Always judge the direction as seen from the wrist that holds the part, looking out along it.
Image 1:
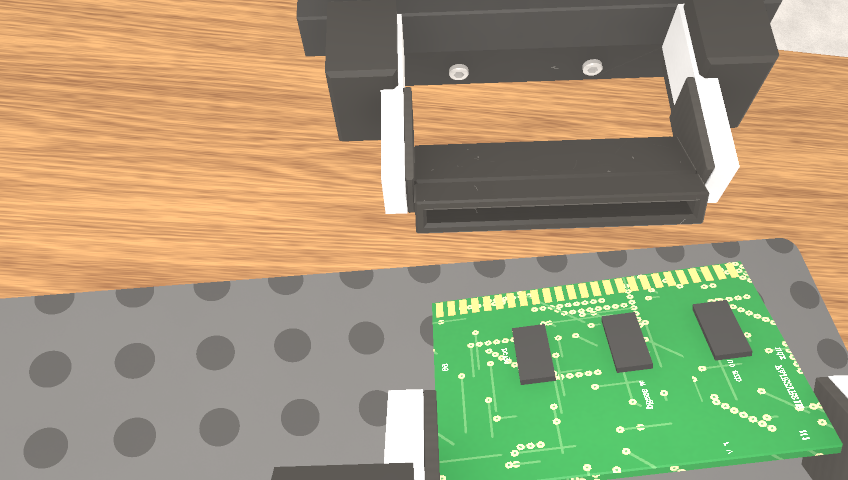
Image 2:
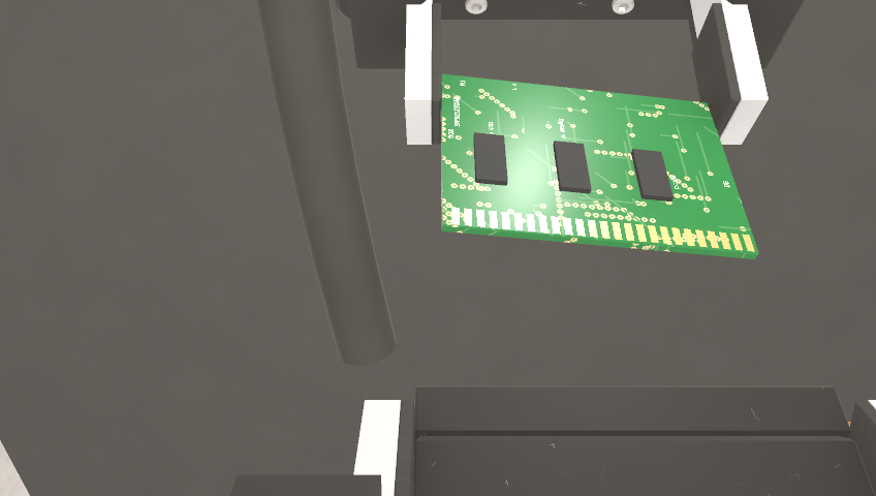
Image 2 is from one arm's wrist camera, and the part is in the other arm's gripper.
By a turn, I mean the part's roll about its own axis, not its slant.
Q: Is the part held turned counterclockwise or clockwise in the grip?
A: counterclockwise

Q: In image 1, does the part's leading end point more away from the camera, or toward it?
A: away
